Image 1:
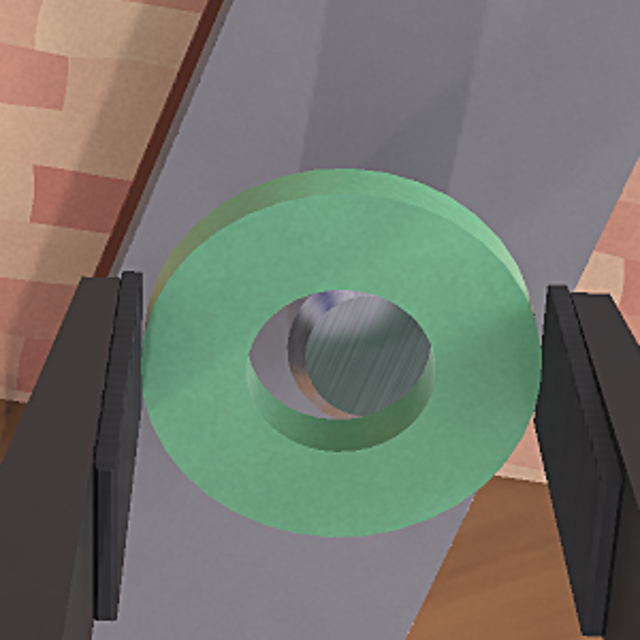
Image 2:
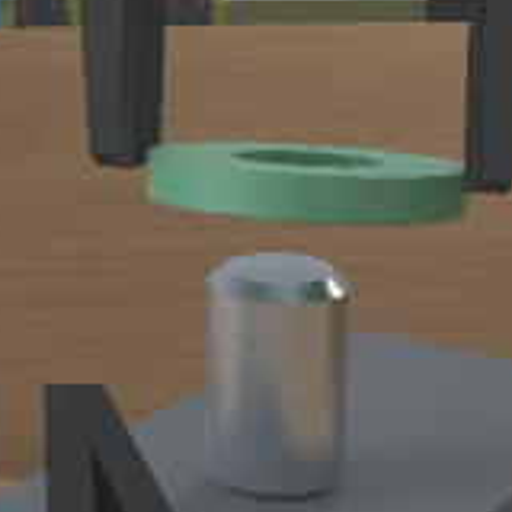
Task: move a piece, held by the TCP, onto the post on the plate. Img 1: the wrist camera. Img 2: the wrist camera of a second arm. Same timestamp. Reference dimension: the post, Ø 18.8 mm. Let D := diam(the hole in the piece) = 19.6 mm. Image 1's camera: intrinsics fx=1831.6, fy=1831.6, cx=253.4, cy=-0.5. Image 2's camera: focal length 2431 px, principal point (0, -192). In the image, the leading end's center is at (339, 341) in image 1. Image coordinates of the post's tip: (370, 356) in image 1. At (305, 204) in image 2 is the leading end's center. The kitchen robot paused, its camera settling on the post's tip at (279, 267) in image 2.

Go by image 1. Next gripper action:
Swing the piece's rear end 8 degrees towards the camera, pivoting on its leading end. Shift the piece 3.3 mm right and 7.0 mm away from the camera. Then slide it straight on.
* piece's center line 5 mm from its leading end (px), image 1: (340, 367)
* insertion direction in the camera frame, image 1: [0.01, -0.23, 0.97]
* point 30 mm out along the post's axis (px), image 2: (283, 45)
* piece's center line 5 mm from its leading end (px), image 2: (307, 165)
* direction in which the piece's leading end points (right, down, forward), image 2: [-0.04, 1.00, -0.04]
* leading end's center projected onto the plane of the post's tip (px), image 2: (304, 283)
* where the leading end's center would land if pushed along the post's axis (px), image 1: (335, 302)

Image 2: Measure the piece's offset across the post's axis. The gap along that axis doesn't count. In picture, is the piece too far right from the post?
Yes
